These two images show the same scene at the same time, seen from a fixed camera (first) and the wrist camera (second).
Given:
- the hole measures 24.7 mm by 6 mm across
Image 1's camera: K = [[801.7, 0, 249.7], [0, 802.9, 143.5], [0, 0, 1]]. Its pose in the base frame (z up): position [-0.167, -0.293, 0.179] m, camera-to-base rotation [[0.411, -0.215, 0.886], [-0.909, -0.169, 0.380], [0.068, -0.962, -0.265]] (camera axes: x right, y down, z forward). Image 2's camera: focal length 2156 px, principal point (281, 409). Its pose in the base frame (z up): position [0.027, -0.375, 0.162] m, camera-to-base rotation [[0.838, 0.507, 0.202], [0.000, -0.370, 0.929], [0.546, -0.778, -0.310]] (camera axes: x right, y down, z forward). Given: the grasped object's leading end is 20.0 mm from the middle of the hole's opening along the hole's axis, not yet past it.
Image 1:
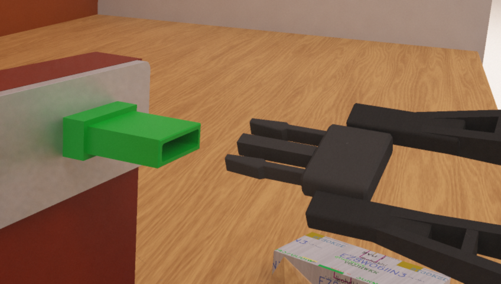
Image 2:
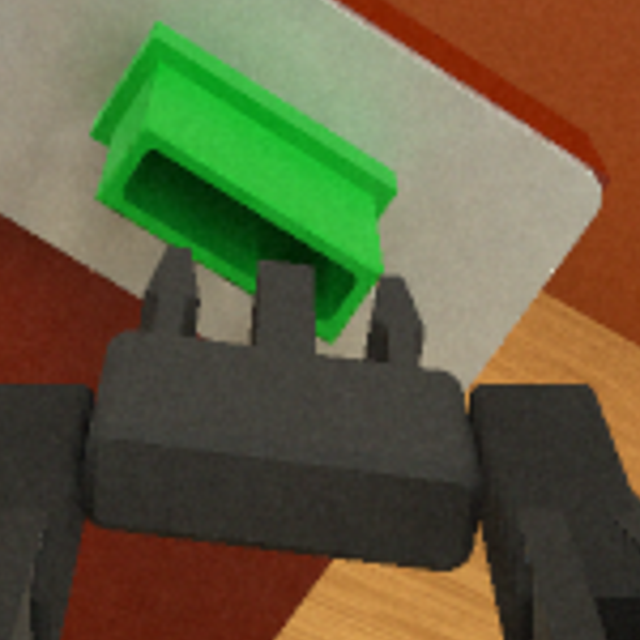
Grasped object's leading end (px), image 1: (239, 143)
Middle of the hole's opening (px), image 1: (180, 144)
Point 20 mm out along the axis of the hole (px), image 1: (235, 155)
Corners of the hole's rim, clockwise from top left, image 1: (162, 144), (198, 128), (198, 145), (161, 162)
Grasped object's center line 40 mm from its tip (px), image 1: (359, 166)
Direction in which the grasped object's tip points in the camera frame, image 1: [-0.91, -0.17, 0.38]
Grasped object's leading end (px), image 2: (281, 289)
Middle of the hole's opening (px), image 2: (240, 237)
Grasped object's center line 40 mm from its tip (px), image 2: (281, 464)
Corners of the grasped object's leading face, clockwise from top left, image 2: (165, 245), (405, 277), (396, 333), (158, 302)
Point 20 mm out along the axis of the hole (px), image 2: (236, 302)
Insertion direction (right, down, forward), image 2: [0.00, -0.37, 0.93]
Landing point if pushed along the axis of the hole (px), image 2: (281, 225)
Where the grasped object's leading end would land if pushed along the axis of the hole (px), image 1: (185, 133)
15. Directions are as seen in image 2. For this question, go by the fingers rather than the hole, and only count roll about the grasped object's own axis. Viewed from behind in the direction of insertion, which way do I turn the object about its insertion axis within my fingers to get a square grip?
Anticlockwise
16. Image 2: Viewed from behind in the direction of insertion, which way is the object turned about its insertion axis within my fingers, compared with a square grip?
Clockwise
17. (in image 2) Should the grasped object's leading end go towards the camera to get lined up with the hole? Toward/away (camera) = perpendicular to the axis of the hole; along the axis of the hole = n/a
No
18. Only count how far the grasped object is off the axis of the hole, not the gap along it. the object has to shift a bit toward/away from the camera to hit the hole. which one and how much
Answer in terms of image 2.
away, 1.4 mm
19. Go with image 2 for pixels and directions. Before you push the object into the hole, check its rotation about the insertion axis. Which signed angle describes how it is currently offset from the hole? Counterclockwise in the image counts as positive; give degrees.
+25°
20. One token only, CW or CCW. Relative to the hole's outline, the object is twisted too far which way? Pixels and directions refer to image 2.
CCW
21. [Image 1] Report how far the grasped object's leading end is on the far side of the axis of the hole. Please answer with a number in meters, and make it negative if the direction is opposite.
0.0017
